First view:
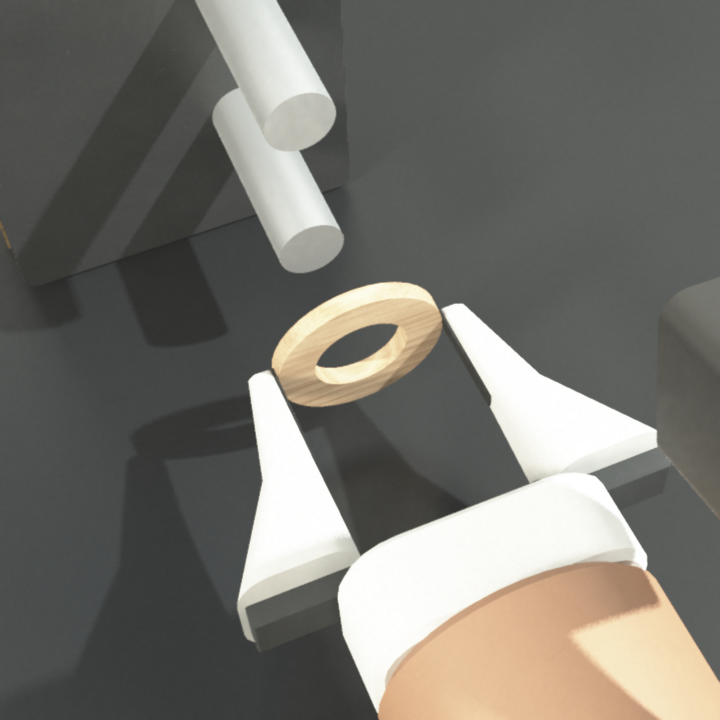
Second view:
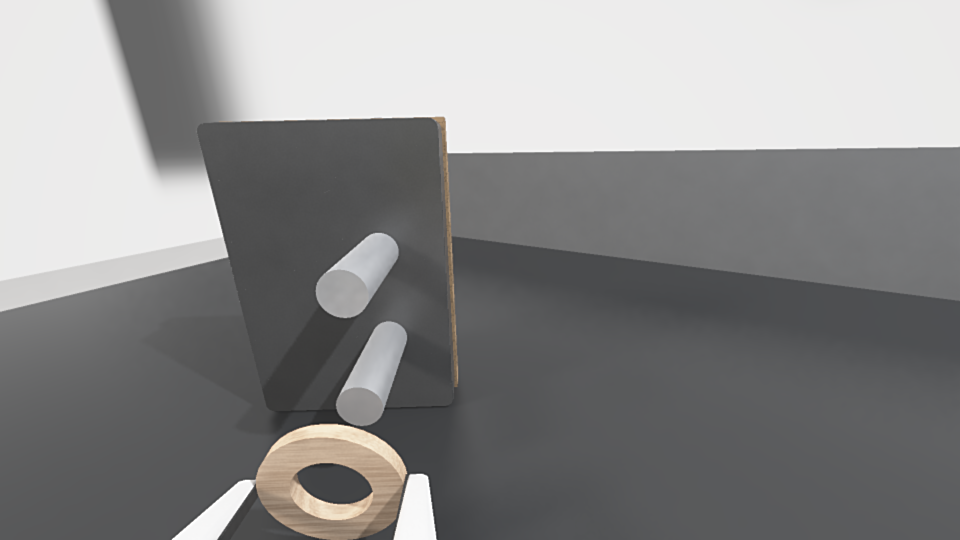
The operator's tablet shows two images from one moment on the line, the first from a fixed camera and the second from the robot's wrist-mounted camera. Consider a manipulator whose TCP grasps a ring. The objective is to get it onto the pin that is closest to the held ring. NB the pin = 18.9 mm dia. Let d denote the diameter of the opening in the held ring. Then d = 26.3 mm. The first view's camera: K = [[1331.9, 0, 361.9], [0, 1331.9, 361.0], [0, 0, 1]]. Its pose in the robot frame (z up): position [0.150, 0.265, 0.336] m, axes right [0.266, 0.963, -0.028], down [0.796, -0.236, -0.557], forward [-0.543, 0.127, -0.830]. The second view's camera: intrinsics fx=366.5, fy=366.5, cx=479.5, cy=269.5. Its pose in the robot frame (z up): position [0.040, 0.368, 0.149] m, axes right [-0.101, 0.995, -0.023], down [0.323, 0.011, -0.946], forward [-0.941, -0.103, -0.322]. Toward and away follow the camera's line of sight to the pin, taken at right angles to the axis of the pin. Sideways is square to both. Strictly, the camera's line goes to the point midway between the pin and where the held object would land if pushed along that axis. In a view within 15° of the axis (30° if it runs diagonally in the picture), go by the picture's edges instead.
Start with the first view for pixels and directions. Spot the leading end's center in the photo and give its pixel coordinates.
(353, 338)
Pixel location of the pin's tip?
(312, 249)
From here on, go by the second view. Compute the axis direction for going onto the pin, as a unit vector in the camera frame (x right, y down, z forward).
[-0.02, -0.32, 0.95]
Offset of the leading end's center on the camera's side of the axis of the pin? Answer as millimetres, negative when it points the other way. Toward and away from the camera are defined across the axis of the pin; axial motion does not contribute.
-4.1
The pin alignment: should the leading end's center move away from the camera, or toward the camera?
toward
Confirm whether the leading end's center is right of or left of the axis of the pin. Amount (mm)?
right, 2.4 mm
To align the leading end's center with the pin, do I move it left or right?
left
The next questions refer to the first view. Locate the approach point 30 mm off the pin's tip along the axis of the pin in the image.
(353, 330)
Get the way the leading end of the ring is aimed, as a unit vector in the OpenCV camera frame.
[-0.38, -0.79, 0.48]
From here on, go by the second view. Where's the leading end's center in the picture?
(337, 477)
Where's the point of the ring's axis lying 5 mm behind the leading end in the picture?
(332, 491)
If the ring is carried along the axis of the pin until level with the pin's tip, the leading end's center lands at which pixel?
(362, 416)
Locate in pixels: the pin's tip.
(359, 406)
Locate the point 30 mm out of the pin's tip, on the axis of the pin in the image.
(333, 468)
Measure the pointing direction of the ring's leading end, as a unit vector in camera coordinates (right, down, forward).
[-0.02, -0.38, 0.93]
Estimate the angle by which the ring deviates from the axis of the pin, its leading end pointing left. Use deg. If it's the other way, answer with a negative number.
1.4
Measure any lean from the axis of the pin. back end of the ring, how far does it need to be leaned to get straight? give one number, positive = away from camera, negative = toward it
-3.0°
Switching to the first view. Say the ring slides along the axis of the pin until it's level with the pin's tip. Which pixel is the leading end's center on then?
(314, 259)
